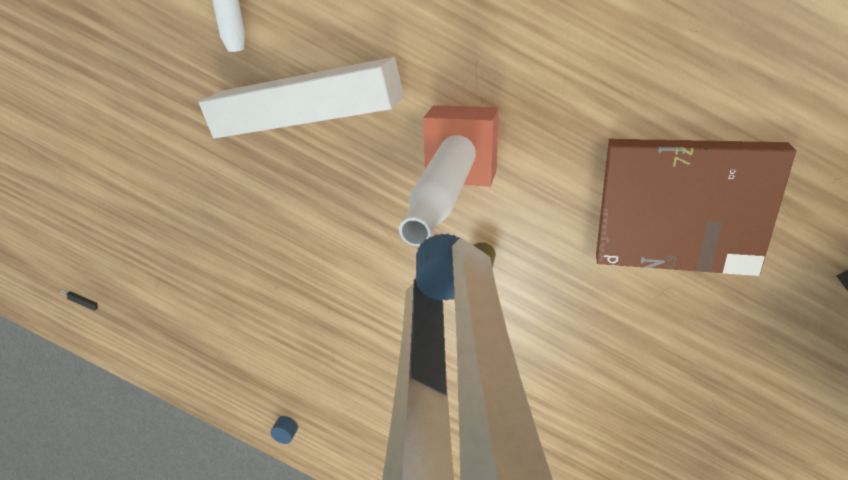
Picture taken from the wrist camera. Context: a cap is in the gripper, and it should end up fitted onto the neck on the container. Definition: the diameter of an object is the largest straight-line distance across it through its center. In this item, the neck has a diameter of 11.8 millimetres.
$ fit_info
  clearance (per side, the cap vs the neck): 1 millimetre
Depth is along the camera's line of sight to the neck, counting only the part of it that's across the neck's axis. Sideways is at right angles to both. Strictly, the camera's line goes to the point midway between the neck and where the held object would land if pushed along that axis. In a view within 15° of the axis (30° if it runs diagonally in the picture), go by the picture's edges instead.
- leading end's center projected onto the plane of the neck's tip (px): [449, 240]
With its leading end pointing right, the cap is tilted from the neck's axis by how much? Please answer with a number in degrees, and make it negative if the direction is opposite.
-15
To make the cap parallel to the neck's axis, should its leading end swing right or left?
right
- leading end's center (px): [443, 255]
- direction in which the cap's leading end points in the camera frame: [0.00, -0.60, 0.80]
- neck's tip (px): [414, 232]
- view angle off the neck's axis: 33°
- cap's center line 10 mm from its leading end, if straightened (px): [437, 271]
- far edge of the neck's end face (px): [409, 244]
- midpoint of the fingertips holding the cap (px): [446, 270]
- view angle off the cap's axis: 39°
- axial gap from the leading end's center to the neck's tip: 10.7 mm
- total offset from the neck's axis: 12.9 mm
